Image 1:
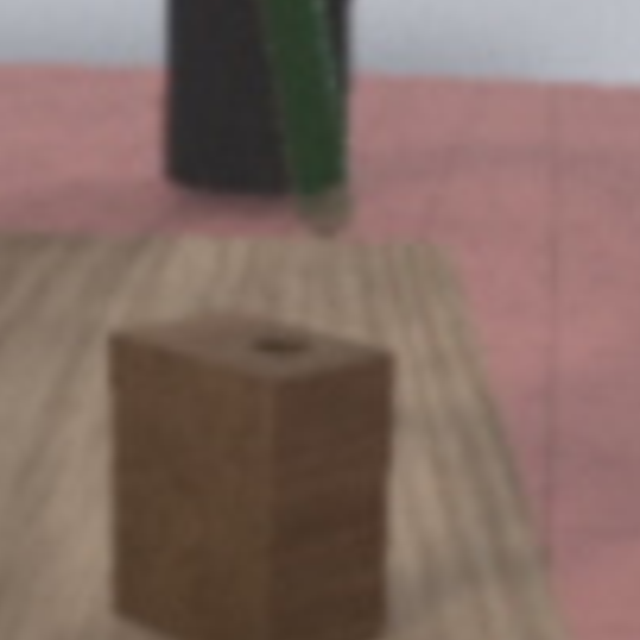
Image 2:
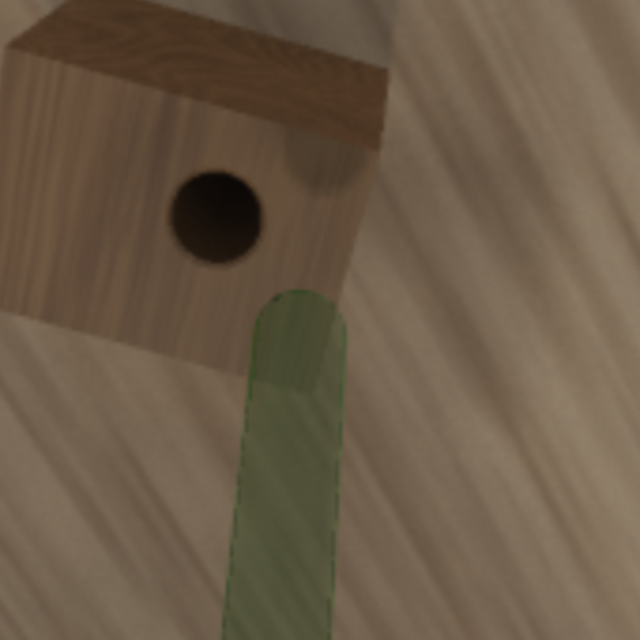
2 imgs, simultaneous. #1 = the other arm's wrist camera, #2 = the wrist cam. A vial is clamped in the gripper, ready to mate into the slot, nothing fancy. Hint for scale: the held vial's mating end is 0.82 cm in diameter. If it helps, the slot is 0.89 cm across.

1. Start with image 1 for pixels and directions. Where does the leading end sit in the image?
(329, 233)
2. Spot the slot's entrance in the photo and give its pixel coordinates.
(282, 345)
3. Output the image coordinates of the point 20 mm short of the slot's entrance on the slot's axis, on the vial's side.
(284, 214)
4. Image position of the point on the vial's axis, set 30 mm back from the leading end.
(297, 43)
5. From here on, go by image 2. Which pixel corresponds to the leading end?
(302, 309)
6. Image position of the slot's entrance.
(216, 218)
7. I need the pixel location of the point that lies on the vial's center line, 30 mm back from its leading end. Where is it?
(283, 551)
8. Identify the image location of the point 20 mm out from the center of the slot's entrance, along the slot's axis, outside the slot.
(191, 274)
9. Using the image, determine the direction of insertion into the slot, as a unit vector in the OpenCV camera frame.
[0.08, -0.48, 0.88]
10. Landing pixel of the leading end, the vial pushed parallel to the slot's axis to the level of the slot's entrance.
(314, 254)
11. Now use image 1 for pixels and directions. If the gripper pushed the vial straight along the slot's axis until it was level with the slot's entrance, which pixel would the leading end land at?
(326, 359)
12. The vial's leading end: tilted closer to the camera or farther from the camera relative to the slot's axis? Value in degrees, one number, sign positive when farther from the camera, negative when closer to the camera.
19
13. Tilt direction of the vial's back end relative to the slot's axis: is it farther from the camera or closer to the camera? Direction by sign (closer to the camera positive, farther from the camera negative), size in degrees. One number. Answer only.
19
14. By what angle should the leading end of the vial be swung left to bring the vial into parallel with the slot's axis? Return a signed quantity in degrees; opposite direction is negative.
10
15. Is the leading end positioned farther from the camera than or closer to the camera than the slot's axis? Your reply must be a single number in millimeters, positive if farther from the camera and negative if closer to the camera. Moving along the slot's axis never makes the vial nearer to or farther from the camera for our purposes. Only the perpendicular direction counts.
-7.6
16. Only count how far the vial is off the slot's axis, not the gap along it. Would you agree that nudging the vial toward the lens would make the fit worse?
Yes
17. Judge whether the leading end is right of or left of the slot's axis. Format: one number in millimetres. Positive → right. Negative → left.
6.5
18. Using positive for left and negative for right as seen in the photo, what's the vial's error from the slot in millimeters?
-6.5 mm
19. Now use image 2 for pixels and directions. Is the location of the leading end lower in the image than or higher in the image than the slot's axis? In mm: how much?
Lower, 3.3 mm
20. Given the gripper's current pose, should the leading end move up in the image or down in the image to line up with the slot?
Up
